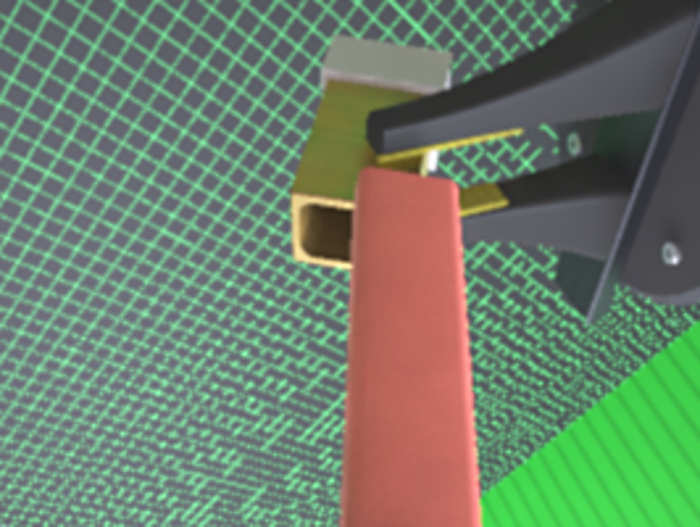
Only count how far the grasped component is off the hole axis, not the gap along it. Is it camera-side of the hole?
Yes.
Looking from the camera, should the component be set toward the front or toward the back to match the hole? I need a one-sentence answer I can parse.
It should be set toward the back.
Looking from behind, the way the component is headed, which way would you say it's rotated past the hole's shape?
Clockwise.
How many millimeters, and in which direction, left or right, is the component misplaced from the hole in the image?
7.9 mm, right
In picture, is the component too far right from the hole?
Yes
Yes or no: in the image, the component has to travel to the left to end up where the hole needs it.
Yes
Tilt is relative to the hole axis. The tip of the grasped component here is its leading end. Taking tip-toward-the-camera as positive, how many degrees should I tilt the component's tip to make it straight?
3 degrees
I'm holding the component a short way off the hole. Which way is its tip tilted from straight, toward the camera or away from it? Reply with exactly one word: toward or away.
away
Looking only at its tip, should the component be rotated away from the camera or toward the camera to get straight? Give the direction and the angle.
Toward the camera, 3°
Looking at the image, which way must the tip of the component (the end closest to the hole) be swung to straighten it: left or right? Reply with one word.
right
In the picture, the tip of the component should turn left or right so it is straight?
right
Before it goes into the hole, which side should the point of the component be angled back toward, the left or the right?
It should be angled back toward the right.
